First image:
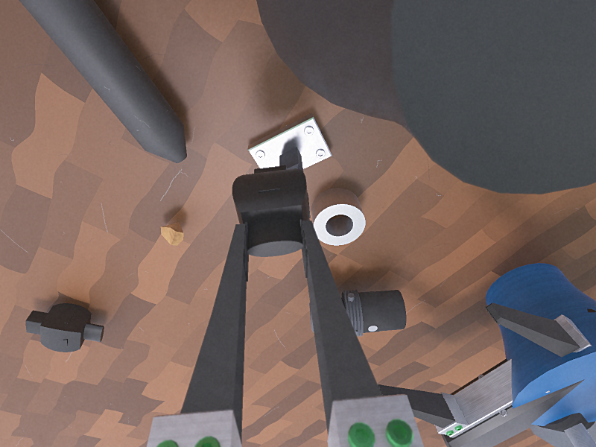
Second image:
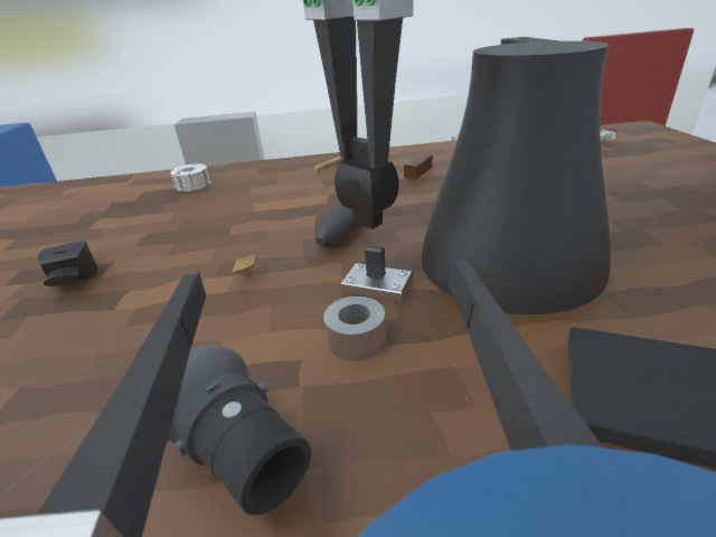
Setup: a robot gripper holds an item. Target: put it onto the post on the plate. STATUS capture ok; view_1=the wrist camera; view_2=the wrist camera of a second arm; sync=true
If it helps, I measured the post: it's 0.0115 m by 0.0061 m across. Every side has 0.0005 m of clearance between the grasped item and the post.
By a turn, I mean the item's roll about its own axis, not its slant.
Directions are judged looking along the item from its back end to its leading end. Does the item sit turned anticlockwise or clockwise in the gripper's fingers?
anticlockwise
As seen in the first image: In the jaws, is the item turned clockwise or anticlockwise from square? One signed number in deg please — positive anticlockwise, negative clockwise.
5
